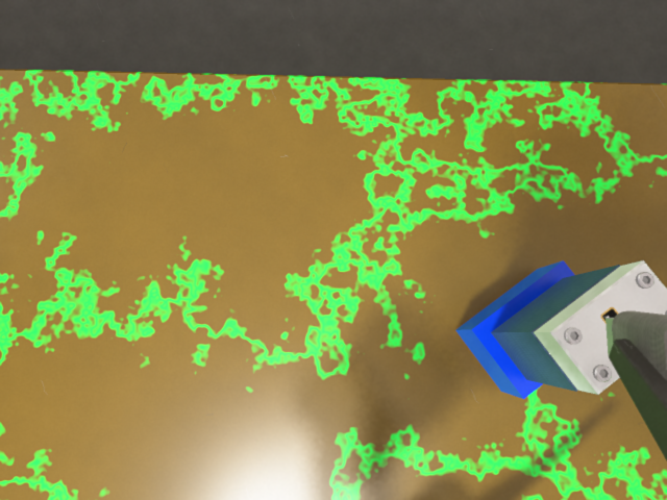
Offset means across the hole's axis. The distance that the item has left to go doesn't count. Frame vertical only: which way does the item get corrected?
Toward the top

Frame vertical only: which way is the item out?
Toward the bottom

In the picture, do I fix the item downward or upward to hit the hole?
Fix it upward in the picture.

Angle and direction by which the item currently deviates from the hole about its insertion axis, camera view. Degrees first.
34.5° clockwise

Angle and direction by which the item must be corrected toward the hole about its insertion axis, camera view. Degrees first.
34.5° counterclockwise

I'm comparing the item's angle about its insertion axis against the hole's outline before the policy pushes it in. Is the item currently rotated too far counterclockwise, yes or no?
No.

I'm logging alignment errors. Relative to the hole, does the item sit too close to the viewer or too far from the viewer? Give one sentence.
It sits too close to the viewer.

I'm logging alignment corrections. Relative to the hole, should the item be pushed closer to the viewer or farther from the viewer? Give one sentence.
It should be pushed farther from the viewer.

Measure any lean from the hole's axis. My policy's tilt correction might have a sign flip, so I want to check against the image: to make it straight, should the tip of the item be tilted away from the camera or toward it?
The tip should be tilted toward the camera.

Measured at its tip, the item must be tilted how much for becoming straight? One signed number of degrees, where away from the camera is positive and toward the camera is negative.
-9.3°

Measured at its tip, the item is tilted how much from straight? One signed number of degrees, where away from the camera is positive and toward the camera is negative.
+9.3°

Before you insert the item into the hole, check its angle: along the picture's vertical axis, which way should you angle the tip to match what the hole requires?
Down

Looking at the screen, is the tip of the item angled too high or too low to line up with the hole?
Too high

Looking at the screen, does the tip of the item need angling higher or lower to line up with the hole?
Lower
